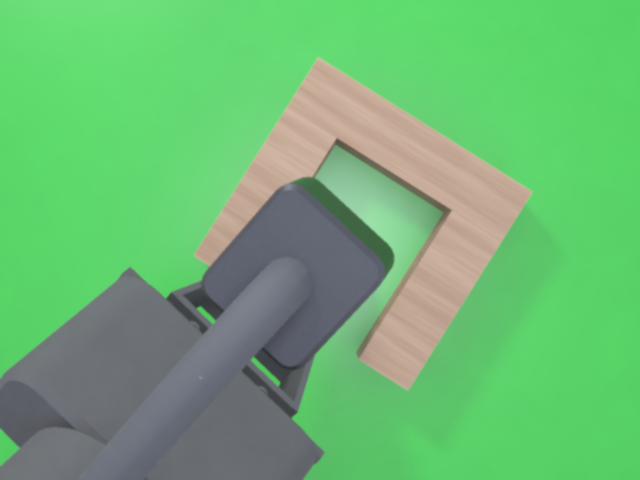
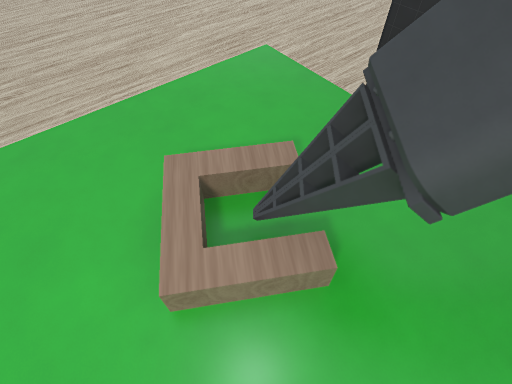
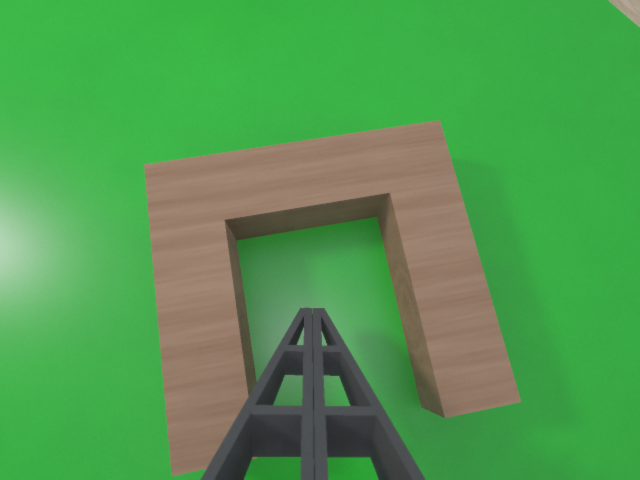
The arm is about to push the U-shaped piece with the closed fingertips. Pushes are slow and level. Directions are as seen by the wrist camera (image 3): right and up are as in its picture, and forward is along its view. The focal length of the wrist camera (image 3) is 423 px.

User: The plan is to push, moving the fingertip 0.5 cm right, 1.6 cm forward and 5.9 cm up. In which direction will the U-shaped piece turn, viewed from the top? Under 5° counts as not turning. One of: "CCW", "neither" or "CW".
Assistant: neither

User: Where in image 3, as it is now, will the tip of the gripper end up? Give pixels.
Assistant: [325, 157]

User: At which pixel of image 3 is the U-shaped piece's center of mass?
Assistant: [316, 260]

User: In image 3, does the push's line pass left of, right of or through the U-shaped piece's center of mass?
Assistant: Through it

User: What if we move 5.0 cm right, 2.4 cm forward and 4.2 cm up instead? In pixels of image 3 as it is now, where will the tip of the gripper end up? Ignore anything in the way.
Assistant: [432, 201]
